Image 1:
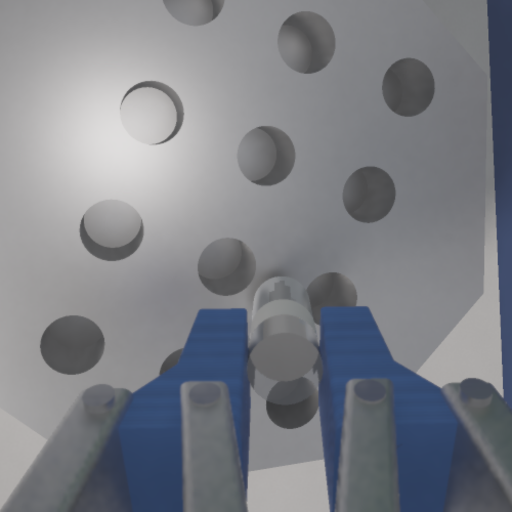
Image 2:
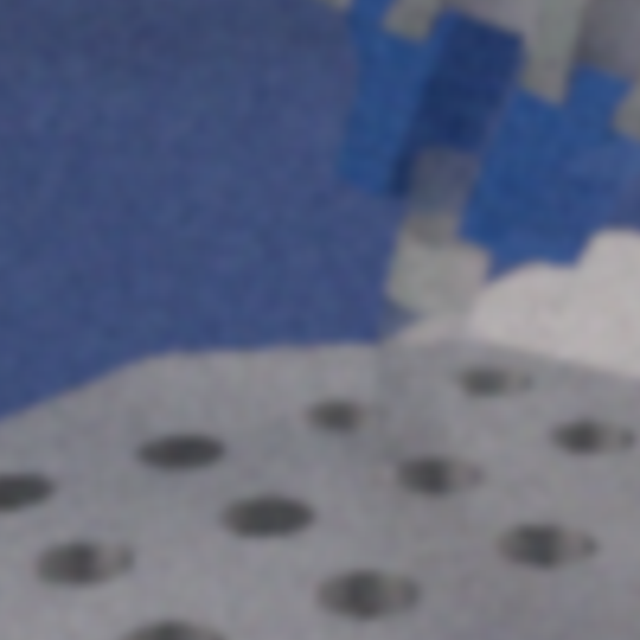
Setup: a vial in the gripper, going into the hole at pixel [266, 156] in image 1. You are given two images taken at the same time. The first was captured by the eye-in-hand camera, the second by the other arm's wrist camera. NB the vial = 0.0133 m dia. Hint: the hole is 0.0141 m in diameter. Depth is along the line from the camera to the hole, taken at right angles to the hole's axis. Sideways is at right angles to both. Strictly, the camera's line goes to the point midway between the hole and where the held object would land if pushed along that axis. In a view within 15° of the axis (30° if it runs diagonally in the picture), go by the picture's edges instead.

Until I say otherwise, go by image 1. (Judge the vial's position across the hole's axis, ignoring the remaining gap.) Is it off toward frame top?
No
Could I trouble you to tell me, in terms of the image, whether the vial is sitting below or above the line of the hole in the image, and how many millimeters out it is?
Below, 28 mm
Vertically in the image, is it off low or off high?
Low
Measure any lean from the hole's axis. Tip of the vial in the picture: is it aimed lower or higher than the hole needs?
higher
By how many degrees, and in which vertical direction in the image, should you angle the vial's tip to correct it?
8° down
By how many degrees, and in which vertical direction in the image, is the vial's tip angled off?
8° up
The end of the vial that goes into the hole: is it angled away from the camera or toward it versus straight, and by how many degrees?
Away from the camera, 11°
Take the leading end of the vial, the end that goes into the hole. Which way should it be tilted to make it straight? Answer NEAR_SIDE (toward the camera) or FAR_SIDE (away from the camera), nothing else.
NEAR_SIDE
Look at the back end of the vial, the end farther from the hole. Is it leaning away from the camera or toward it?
Toward it
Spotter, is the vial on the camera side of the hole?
No
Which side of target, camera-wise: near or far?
Far.
